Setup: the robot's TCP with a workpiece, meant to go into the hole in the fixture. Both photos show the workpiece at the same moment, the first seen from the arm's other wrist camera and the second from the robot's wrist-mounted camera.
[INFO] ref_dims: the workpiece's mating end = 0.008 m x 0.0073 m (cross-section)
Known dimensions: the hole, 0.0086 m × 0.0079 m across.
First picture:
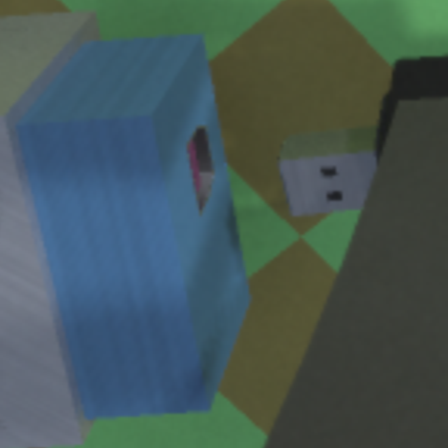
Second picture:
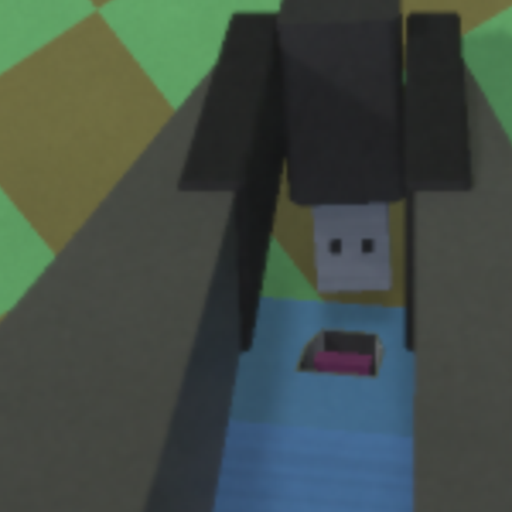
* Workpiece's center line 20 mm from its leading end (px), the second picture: x=346, y=112
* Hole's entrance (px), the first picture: x=201, y=164
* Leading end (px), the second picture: x=355, y=274
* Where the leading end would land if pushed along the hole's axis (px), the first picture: x=203, y=177
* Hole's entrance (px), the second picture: x=342, y=352
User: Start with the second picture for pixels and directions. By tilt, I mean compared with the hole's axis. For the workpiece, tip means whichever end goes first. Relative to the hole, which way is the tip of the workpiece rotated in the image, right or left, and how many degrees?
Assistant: Right, 2 degrees
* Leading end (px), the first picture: x=288, y=171
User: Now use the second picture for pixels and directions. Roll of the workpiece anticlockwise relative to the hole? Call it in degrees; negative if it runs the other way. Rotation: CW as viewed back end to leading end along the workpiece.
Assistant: 8
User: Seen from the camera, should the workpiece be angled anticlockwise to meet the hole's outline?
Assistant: No
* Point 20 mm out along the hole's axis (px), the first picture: x=366, y=153
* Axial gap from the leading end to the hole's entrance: 10.3 mm
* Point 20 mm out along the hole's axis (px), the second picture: x=340, y=196
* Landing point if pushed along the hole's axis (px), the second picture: x=357, y=353
